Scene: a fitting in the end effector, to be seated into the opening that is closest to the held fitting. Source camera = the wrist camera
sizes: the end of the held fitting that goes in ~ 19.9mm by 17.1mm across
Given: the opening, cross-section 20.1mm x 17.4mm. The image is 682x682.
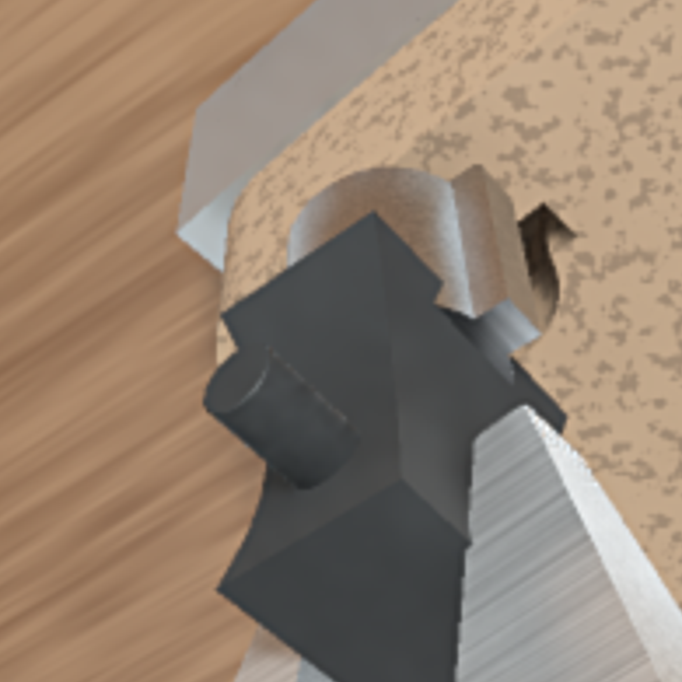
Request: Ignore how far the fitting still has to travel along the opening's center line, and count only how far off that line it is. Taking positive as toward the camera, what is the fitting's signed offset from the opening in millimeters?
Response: +8 mm
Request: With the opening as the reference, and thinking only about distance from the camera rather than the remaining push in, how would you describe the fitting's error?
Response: Closer to the camera than the target
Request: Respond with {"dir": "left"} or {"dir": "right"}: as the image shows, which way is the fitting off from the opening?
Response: {"dir": "left"}
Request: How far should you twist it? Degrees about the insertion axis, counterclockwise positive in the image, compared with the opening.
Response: +6
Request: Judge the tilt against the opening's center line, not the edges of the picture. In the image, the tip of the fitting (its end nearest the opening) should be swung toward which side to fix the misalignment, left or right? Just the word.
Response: right
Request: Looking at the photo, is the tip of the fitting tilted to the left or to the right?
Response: To the left.
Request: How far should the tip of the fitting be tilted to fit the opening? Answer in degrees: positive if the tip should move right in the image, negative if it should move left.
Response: +2°
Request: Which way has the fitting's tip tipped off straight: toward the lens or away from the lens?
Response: Toward the lens, by 5°.
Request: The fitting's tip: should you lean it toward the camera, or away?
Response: away
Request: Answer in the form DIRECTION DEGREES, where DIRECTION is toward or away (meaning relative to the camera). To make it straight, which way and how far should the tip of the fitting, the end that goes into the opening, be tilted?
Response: away 5
